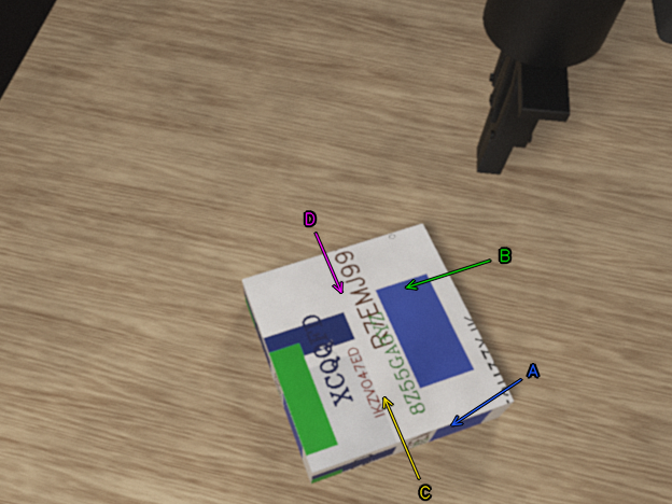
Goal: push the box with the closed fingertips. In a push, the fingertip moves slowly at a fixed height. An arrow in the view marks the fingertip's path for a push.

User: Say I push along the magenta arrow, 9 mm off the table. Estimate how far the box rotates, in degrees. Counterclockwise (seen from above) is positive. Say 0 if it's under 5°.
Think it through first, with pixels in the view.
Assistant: The push goes from (315, 233) to (341, 292).
In the view, it goes mostly down.
The center of mass is at (369, 347). Projected to the push's height, it's at (368, 352).
The push's line passes through the center of mass.
Pushing down, through the center of mass, slides it with almost no turn.
Answer: 0
